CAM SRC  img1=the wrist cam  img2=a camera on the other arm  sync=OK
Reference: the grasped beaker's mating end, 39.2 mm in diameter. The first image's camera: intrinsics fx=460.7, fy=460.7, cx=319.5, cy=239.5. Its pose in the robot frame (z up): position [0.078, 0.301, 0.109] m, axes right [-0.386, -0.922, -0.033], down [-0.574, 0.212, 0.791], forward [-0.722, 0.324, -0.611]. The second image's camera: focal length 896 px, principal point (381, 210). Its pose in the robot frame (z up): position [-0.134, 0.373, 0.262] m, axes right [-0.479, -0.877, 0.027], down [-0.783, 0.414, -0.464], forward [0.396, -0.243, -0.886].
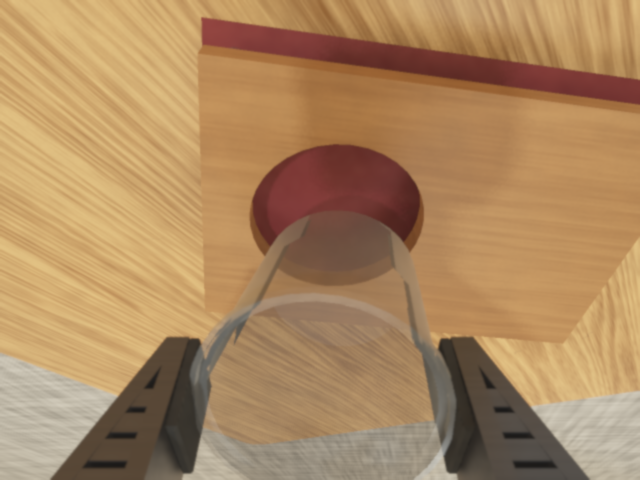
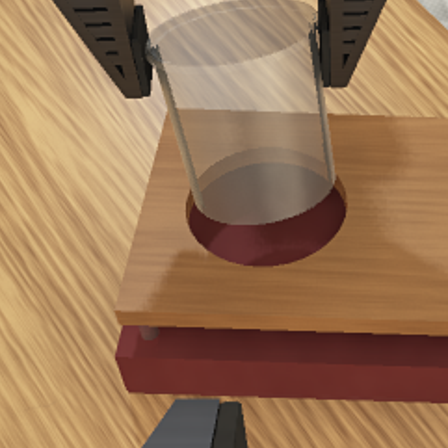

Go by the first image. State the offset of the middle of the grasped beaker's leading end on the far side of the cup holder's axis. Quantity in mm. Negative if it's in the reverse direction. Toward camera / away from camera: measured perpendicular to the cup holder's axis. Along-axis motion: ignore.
7.4
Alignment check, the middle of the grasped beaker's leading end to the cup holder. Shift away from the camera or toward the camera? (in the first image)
toward
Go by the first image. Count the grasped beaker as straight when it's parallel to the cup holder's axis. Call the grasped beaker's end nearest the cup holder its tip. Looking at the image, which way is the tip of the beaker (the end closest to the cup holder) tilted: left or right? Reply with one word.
right
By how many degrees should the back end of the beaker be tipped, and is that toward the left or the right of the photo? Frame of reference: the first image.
5°, toward the right.
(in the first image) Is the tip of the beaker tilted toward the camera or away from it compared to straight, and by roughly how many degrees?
Away from the camera, 16°
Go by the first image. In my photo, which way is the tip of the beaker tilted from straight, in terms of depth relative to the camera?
Away from the camera
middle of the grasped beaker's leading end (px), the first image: (338, 282)
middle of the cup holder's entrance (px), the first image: (336, 223)
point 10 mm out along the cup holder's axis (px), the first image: (337, 246)
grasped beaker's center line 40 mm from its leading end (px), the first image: (322, 388)
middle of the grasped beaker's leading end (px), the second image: (265, 185)
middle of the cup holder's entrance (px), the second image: (267, 203)
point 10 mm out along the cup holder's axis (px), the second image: (264, 180)
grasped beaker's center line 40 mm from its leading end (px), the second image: (236, 50)
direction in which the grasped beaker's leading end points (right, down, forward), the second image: [0.11, 0.83, 0.54]
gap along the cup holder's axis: 15.7 mm
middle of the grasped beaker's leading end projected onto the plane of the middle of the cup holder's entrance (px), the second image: (268, 222)
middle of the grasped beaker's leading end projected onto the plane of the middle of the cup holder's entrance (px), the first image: (336, 244)
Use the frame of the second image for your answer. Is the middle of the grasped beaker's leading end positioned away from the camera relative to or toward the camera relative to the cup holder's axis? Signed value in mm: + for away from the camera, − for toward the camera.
-7.4
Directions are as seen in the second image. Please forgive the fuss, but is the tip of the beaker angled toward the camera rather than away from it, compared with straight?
Yes
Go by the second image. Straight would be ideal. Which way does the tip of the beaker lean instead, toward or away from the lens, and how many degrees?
Toward the lens, 16°
